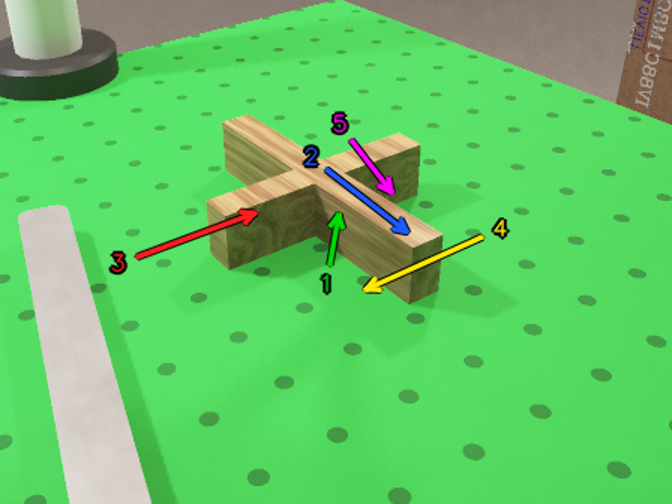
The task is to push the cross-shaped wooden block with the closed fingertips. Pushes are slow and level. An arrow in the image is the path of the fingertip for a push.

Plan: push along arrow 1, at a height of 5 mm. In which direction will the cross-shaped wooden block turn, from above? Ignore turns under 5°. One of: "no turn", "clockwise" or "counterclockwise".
counterclockwise
